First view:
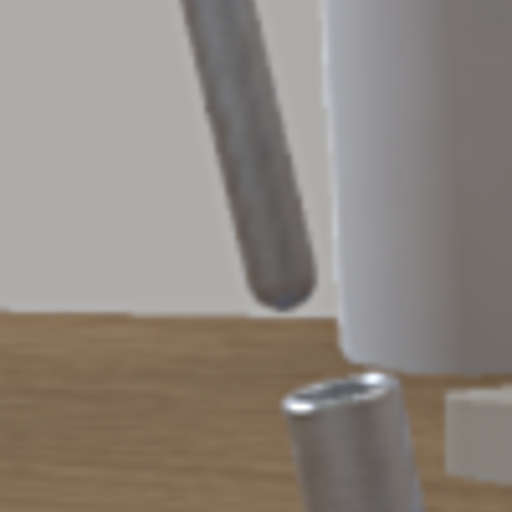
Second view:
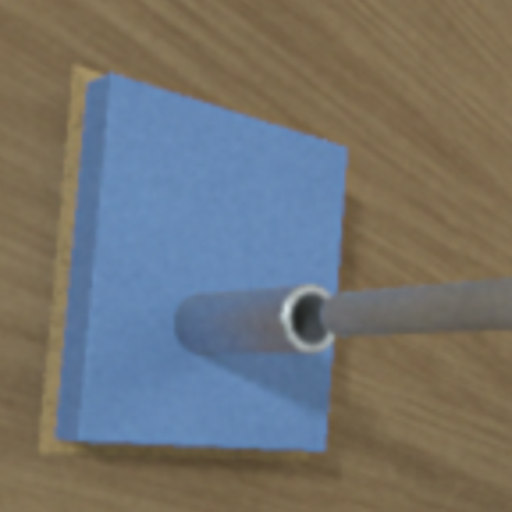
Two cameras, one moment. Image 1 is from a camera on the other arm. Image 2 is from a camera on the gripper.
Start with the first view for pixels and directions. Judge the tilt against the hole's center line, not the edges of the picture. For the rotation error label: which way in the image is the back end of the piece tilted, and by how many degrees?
Left, 2.0°

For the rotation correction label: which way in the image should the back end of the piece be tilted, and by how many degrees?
Right, 2.0°

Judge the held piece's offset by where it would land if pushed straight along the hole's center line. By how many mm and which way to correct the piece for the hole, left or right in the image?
4 mm right

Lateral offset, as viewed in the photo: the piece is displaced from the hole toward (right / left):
Left
